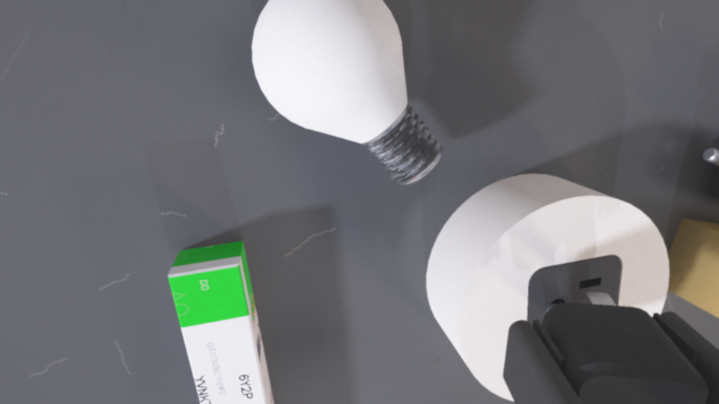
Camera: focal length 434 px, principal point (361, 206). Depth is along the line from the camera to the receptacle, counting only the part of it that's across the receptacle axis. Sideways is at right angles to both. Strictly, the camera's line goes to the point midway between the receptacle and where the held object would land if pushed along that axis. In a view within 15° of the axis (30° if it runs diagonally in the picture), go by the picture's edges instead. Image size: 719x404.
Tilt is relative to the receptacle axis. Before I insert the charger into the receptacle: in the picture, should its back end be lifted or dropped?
Lifted

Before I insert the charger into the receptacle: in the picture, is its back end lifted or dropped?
Dropped

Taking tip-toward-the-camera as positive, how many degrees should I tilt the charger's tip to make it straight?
14.8 degrees

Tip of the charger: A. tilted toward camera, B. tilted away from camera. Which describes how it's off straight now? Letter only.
B

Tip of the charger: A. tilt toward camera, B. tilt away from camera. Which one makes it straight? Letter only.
A

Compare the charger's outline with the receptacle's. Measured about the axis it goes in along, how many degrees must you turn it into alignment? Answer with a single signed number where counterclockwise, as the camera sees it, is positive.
+4.3 degrees

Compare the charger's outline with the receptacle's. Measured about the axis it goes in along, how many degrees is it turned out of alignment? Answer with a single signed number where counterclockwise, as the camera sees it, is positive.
-4.3 degrees

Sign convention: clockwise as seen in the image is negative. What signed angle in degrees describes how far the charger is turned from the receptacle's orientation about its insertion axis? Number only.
-4.3

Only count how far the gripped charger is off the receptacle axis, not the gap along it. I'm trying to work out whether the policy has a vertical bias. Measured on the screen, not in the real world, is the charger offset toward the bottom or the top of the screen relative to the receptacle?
Bottom

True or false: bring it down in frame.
False

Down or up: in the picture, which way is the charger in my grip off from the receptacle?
down

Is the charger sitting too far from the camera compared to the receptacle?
No

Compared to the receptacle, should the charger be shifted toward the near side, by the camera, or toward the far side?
Toward the far side, 1.2 mm.
